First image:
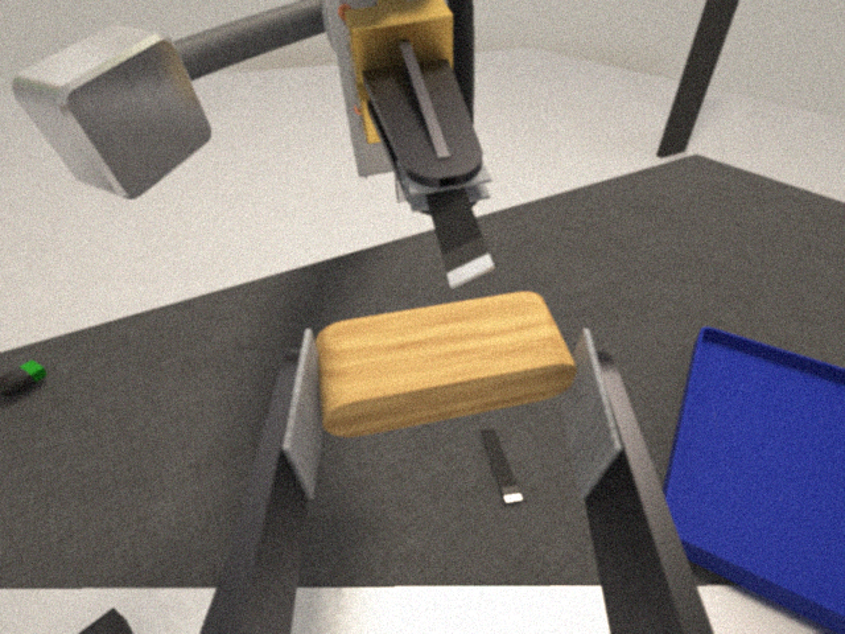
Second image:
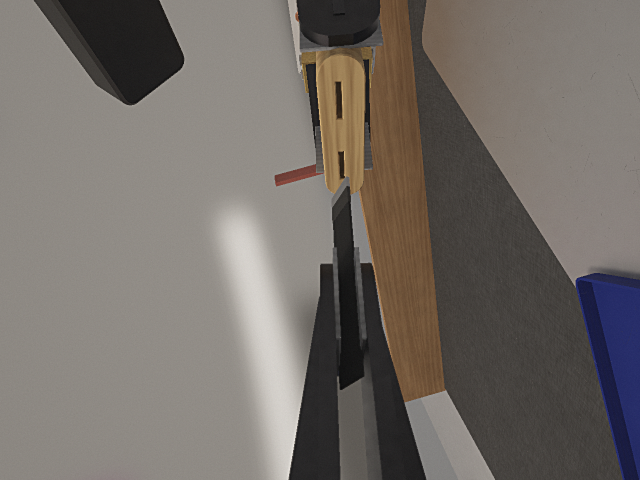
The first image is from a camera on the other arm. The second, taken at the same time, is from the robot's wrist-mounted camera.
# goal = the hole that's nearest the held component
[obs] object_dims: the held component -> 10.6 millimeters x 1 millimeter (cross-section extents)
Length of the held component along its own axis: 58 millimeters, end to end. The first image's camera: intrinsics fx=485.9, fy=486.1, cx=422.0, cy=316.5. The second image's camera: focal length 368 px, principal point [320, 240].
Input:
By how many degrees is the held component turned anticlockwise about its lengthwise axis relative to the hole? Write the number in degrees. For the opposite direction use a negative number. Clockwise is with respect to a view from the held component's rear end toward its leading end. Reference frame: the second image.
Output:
-27

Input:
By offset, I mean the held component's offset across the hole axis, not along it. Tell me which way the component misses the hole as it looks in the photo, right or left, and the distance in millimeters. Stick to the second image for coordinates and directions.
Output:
Left, 1.1 millimeters

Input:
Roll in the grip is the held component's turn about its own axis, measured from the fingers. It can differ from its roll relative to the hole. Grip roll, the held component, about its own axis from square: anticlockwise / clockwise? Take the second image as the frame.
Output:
clockwise

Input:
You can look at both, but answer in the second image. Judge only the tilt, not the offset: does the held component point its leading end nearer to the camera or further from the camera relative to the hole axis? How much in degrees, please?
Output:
2 deg nearer

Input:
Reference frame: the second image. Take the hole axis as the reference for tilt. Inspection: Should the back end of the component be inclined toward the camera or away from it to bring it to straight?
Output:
The back end should be inclined 2° toward the camera.

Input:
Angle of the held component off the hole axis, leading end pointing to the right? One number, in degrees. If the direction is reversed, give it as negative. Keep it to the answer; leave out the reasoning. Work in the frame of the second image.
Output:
0

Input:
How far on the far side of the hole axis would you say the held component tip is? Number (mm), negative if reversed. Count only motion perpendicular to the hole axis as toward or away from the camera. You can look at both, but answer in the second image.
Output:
0.4
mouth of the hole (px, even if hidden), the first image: [483, 315]
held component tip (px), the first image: [472, 277]
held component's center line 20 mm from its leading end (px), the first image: [453, 220]
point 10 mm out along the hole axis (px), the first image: [470, 281]
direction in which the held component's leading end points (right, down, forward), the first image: [0.17, 0.76, -0.63]
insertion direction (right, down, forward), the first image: [0.21, 0.75, -0.62]
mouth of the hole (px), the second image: [342, 165]
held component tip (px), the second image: [340, 188]
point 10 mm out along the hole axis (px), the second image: [343, 186]
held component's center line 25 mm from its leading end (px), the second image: [343, 255]
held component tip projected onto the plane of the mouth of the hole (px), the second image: [338, 167]
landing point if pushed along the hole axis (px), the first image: [485, 311]
